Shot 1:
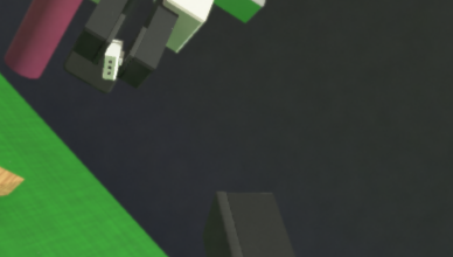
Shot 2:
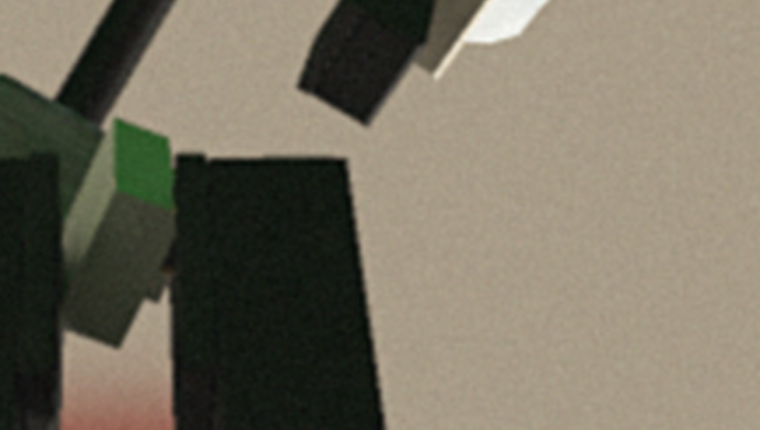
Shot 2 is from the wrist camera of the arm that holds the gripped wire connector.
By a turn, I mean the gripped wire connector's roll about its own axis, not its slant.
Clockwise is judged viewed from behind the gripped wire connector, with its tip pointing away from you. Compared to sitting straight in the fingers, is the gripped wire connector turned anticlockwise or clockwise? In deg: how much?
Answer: Clockwise, 23 deg
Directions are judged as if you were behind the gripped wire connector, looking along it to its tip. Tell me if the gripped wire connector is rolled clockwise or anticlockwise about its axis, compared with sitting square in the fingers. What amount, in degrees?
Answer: Clockwise, 23 deg
